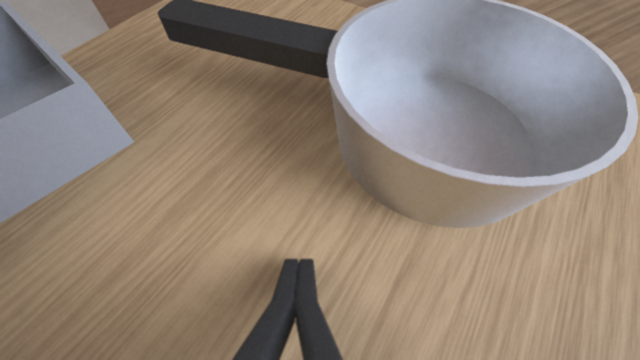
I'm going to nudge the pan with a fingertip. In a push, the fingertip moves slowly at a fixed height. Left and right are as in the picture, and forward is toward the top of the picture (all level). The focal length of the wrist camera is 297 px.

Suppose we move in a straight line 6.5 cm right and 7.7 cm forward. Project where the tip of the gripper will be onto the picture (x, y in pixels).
(416, 137)

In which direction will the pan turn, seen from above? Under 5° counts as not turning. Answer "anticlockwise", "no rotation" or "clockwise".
no rotation
